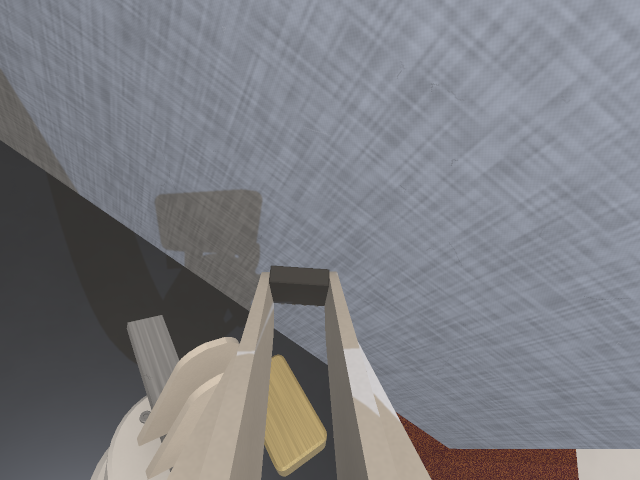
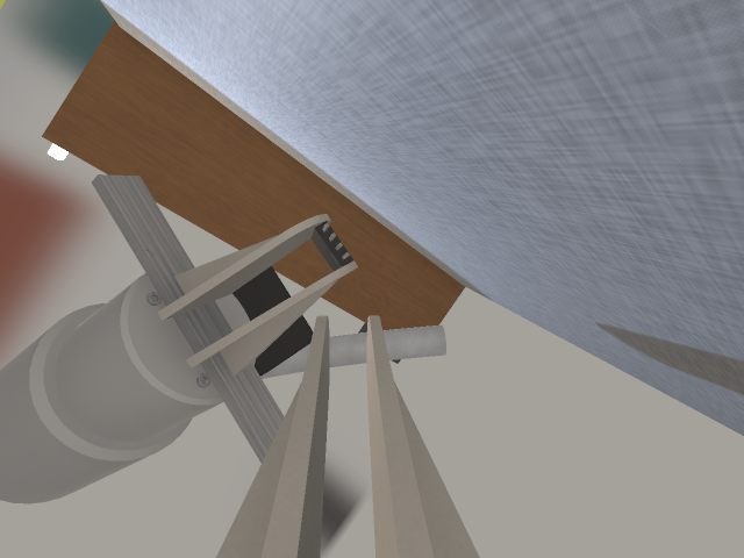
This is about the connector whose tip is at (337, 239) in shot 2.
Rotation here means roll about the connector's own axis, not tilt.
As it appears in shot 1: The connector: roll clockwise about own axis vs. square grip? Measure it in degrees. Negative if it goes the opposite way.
4
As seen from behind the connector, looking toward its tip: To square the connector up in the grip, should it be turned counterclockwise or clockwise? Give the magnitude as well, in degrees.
4 deg counterclockwise
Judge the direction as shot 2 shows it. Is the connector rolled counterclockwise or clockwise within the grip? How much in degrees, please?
4 deg counterclockwise
